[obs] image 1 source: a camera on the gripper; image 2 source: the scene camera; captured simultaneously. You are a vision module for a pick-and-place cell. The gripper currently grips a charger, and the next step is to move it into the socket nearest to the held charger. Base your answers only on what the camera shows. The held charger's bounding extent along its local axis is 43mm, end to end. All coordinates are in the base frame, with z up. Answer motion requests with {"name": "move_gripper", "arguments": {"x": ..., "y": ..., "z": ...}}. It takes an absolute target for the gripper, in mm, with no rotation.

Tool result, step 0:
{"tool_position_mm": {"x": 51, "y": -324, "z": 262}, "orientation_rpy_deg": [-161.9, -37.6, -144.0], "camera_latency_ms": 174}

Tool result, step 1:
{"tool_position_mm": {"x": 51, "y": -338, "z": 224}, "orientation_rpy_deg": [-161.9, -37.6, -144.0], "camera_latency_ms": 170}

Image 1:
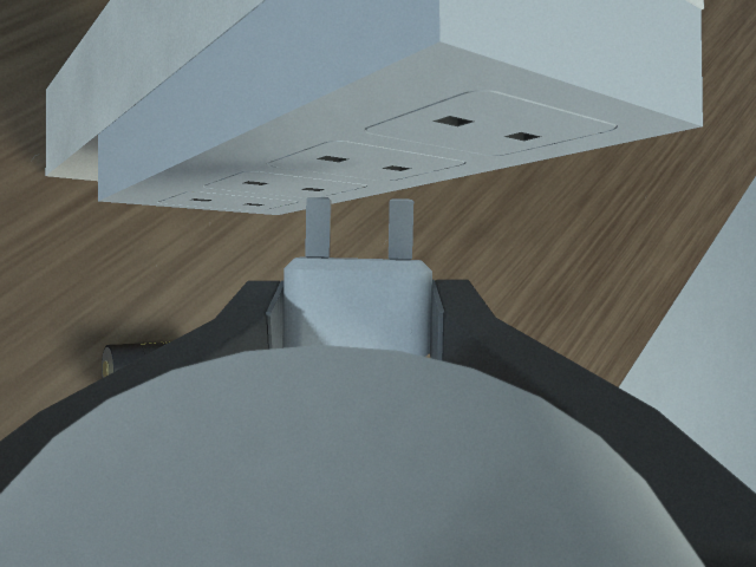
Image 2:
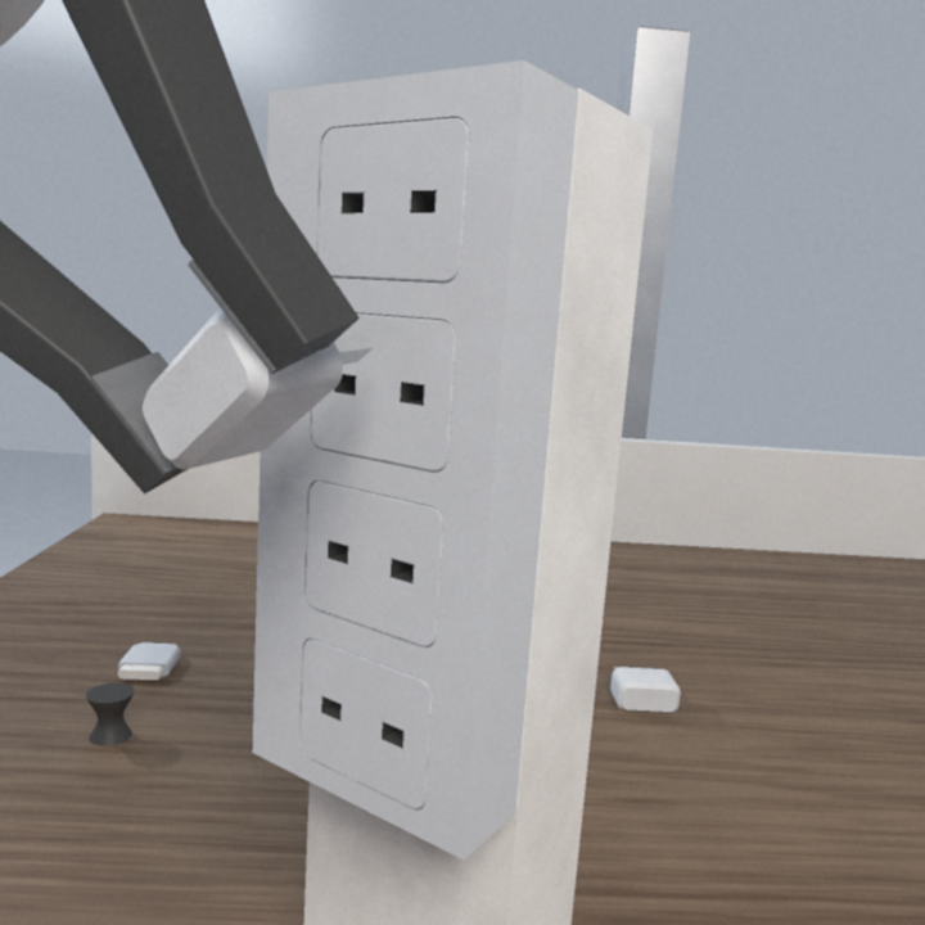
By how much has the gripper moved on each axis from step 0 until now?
{"x": 0, "y": -14, "z": -38}
